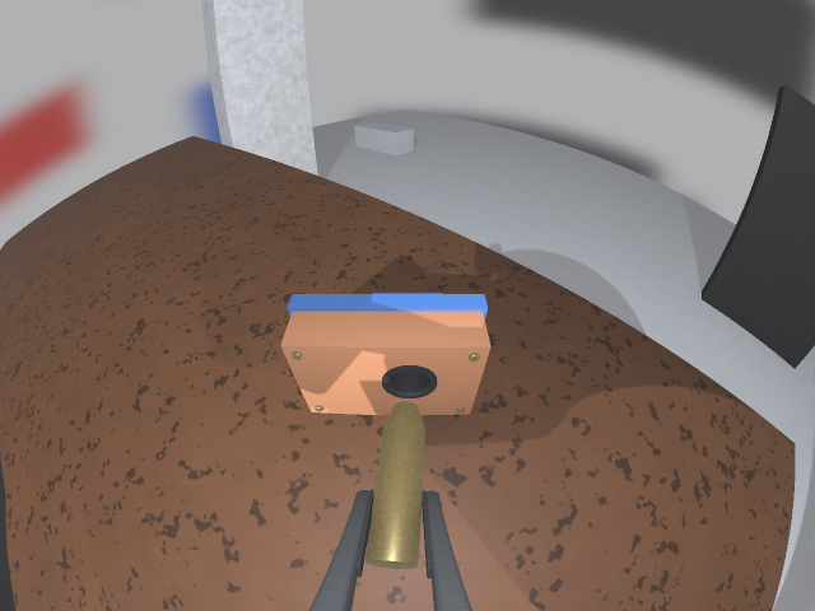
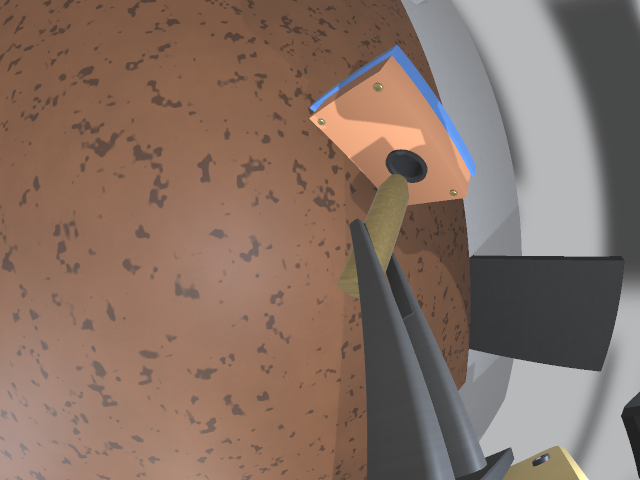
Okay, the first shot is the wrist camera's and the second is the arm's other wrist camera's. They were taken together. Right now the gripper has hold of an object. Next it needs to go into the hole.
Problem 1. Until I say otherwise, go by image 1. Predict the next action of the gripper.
Tilt the object's rear end 4° right and 8° to the far side, pivoting on its tip. Move the object 1.4 mm right. Then slide it straight in.
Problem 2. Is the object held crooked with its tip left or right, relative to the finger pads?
Right
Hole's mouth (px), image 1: [409, 384]
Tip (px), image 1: [406, 409]
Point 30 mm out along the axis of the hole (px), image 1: [409, 452]
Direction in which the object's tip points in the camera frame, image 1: [0.07, -0.57, 0.82]
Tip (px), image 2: [397, 182]
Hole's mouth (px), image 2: [405, 167]
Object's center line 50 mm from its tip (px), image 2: [365, 267]
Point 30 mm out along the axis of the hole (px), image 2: [387, 212]
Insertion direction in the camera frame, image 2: [0.45, -0.83, 0.32]
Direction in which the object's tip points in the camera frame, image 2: [0.41, -0.78, 0.46]
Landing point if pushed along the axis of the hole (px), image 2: [404, 166]
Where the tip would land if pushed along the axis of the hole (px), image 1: [406, 384]
